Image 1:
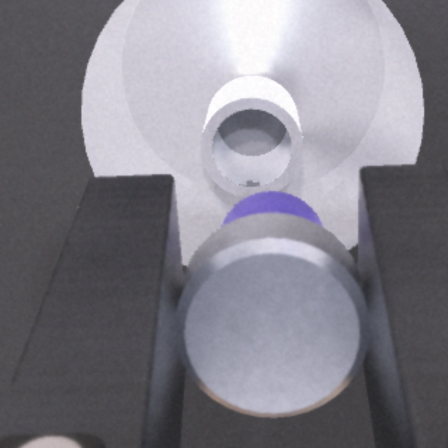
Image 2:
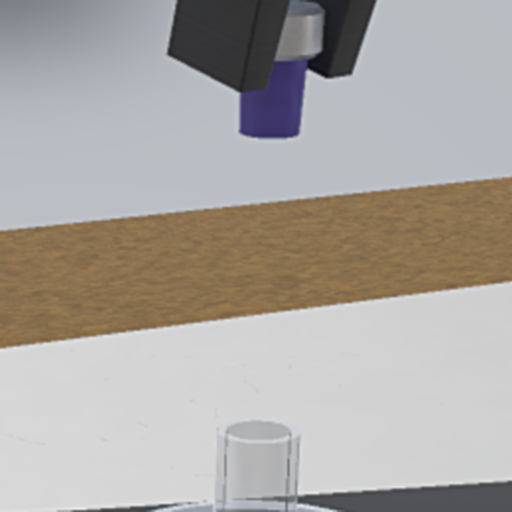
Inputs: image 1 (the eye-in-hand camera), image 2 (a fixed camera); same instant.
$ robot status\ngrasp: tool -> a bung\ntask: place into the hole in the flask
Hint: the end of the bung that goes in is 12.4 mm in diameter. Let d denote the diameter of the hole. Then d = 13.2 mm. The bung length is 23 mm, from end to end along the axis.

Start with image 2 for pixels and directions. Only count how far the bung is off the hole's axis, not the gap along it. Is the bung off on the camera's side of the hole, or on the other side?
the other side
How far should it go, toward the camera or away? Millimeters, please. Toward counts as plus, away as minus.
+4 mm
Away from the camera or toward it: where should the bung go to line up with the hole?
Toward it
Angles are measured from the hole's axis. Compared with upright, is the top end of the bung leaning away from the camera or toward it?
toward
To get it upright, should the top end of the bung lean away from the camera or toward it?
away
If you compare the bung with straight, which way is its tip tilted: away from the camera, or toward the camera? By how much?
Away from the camera, 2.4 degrees
